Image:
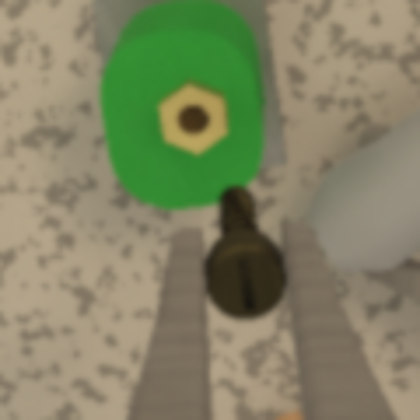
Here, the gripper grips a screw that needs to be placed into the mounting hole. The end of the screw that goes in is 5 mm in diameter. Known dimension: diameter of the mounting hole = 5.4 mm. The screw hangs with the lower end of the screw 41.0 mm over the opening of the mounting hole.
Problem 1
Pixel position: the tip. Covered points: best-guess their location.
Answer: (236, 201)

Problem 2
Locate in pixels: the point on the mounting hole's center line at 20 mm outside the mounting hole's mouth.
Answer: (184, 166)

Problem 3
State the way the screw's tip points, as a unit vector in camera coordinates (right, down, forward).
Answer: [-0.06, -0.17, 0.98]

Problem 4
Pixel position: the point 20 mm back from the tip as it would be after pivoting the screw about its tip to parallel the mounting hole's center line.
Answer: (230, 269)

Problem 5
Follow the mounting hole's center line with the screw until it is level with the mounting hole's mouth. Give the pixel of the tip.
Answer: (244, 99)

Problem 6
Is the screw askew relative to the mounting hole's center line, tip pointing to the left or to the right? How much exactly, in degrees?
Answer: Left, 5 deg

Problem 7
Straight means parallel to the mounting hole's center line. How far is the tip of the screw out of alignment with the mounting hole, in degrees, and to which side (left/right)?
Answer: 5 degrees, left

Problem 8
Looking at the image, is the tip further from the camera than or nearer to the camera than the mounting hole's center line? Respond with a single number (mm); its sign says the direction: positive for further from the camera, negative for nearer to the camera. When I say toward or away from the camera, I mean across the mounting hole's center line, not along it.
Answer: -4.7
